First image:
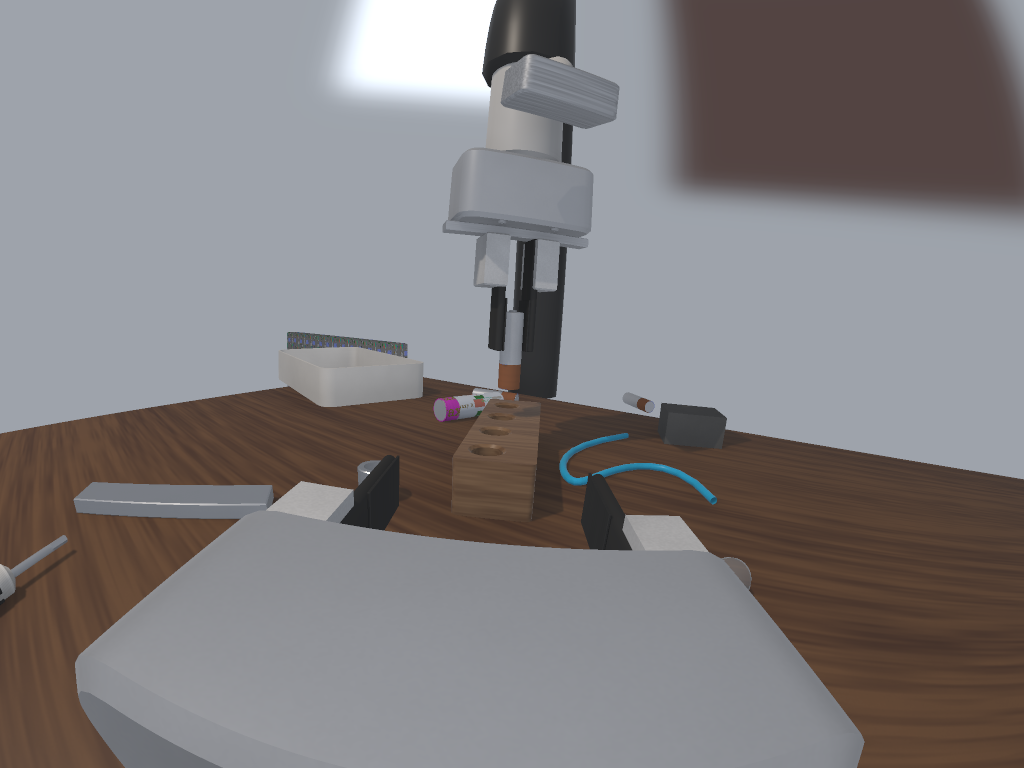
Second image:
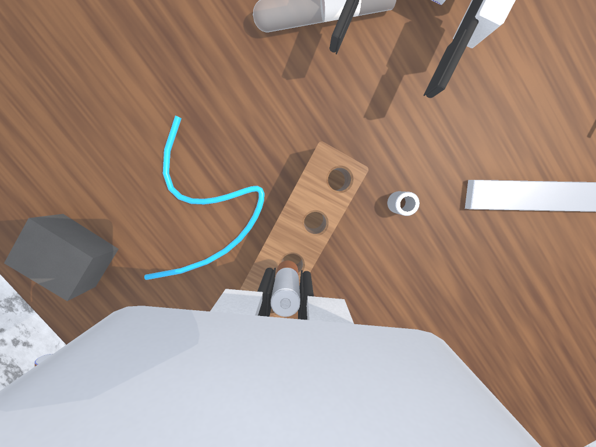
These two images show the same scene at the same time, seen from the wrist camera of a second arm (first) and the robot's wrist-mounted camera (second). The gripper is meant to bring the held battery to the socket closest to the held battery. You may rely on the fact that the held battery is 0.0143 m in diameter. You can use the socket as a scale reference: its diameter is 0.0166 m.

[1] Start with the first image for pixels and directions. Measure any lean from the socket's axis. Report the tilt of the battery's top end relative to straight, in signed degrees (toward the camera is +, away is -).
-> +2°
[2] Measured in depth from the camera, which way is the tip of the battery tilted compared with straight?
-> Away from the camera
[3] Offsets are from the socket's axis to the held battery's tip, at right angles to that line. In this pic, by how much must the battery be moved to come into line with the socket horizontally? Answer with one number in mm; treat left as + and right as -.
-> +3 mm
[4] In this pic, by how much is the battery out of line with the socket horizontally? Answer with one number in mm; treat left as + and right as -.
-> -3 mm
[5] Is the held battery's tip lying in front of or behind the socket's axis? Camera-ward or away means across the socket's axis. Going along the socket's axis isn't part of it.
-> in front
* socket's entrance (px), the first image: (501, 416)
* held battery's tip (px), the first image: (508, 388)
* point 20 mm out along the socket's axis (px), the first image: (503, 387)
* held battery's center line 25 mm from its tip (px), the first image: (510, 350)
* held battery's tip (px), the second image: (287, 270)
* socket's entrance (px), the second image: (291, 264)
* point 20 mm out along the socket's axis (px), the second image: (291, 274)
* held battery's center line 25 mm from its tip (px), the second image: (286, 284)
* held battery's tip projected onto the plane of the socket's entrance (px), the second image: (288, 261)
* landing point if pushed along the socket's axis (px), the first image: (506, 417)
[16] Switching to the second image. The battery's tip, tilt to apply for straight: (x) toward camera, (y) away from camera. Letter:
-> x
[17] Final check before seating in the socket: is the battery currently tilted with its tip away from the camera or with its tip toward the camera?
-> It is tilted with its tip 2° away from the camera.
